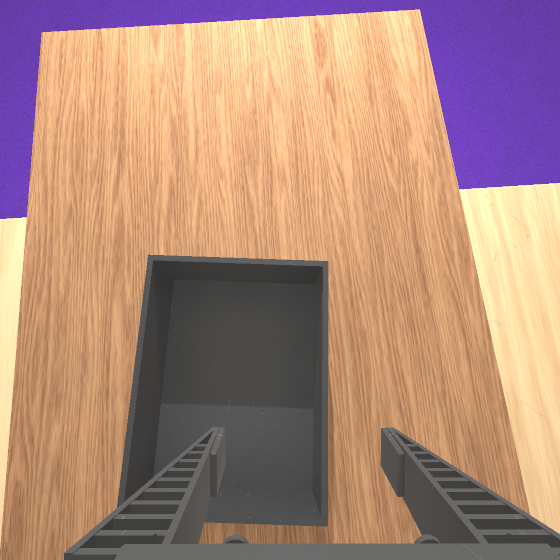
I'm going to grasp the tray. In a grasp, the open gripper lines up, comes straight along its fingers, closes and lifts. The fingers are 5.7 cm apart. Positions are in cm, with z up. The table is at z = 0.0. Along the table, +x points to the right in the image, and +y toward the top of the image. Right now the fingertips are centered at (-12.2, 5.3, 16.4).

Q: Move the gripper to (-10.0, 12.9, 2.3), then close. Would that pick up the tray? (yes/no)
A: yes
